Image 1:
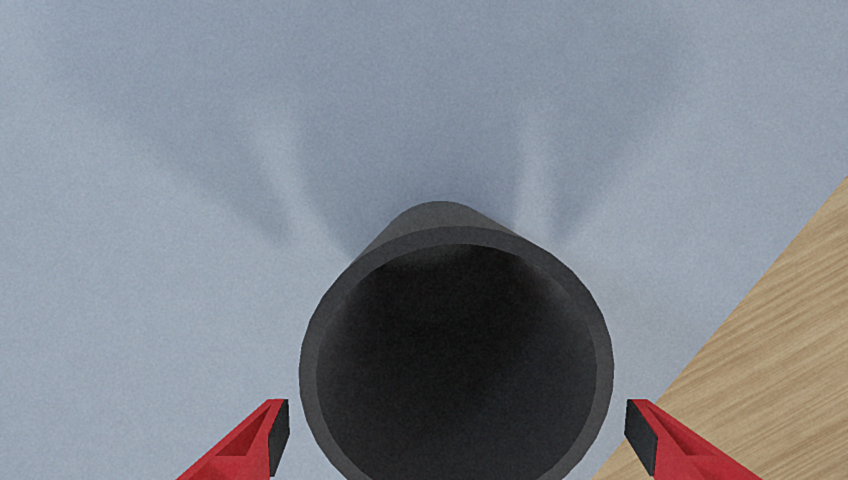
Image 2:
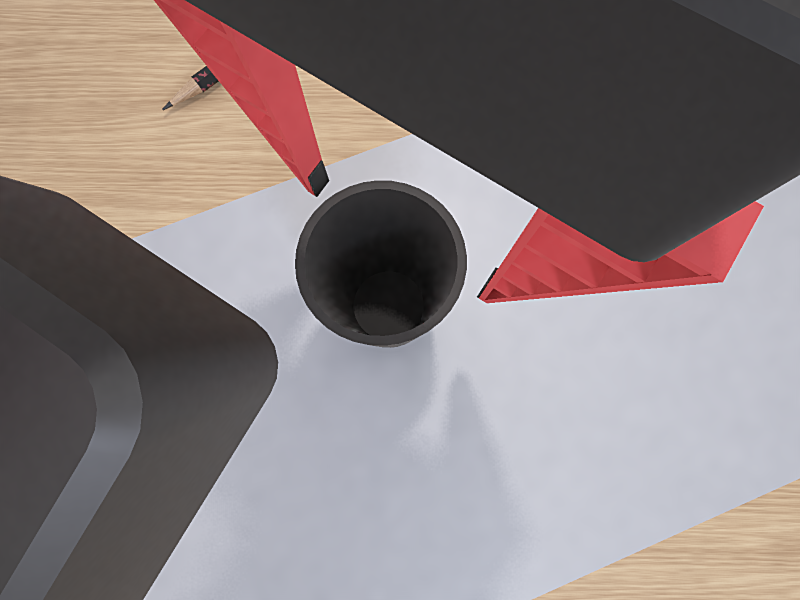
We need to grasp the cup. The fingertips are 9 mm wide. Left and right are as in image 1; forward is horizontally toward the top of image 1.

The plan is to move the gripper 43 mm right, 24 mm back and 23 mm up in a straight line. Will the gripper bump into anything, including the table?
Yes.
